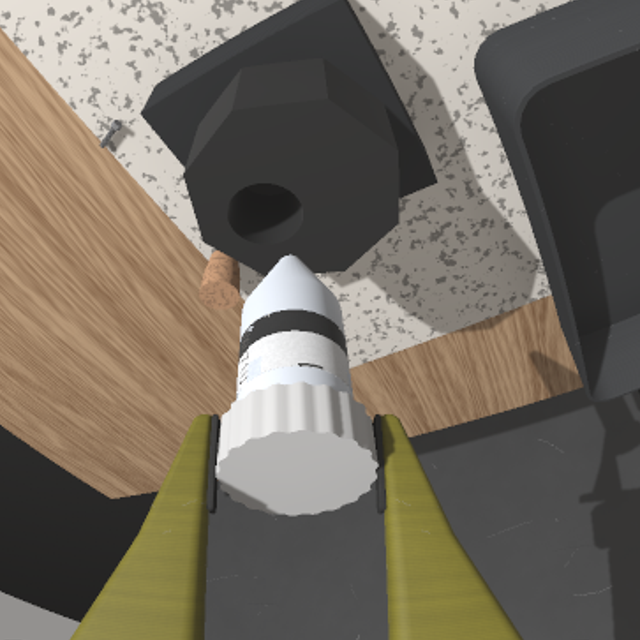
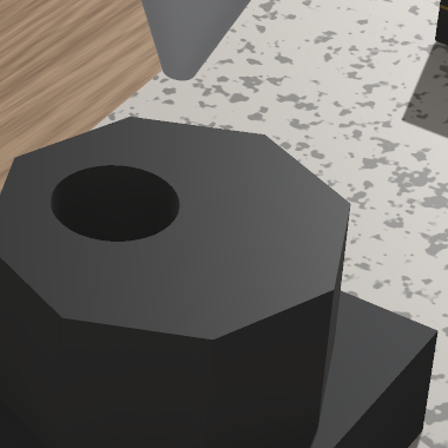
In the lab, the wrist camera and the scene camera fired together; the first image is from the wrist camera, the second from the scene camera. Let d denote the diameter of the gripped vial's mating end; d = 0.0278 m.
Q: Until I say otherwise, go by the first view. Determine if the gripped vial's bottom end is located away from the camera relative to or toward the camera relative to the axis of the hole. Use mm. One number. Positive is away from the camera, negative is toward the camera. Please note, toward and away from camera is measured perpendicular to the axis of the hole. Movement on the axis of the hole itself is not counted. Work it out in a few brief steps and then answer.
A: The first view: tip at [290, 264], hole at [265, 215]
The second view: tip at [178, 71], hole at [115, 202]
Let g be the gap along the axis, d the offset away from the first view's camera, and s the offset to the right in the first view
s ≈ 9.2 mm
In the first view it looks 14.7 mm out along the axis: 0.59 g + 0.8 d - 0.03 s = 14.7
In the second view it looks 27.9 mm out along the axis: 0.81 g - 0.25 d - 0.53 s = 27.9
Solving: g = 37.7 mm, d = -9.1 mm
Final answer: -9.1
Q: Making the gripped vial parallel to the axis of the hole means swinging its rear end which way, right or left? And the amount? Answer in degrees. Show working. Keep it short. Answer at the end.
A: Tip at [290, 264]
50 mm back along its center line: [294, 384]
If it were straight, that would be at [288, 397]
The difference has a component of 4.6 px right
At about 4.04 px/mm, that's 4.6 / 4.04 = 1.1 mm
Its rear end leans asin(1.1 / 50) = 1° that way, so its tip points left
Final answer: 1 degree left
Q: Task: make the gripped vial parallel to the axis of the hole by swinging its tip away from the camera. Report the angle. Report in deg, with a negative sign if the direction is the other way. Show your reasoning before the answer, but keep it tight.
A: If it were straight, the gripped vial would be seen about 42° from end-on
It's seen about 36° from end-on
Its rear end leans 42 - 36 = 6° toward the camera, so its tip points away from the camera
Final answer: -6
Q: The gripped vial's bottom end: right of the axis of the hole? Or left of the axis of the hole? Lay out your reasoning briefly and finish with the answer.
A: Tip at [290, 264], hole at [265, 215]
Gap along the axis ≈ 37.7 mm
Pushed straight in, it lands at [291, 195]
Its miss has a component of 25.0 px right
Scale that way ≈ 2.71 px/mm
Offset = 25.0 / 2.71 = 9.2 mm
Final answer: Right
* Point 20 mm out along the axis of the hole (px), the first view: [262, 249]
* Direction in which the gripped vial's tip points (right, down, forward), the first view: [-0.03, -0.66, 0.75]
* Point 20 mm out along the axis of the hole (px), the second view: [118, 127]
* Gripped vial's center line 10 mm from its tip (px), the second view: [186, 30]
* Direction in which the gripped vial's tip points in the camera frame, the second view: [-0.13, 0.77, 0.62]
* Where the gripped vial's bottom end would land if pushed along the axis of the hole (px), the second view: [170, 216]
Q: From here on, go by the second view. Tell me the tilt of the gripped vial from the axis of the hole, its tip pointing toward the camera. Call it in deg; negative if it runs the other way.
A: 1
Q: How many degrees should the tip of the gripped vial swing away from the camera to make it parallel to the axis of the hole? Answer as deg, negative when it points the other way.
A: 1
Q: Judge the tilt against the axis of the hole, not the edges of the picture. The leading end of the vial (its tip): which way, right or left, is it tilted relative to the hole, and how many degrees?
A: Left, 6°
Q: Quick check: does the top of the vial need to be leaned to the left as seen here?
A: Yes.
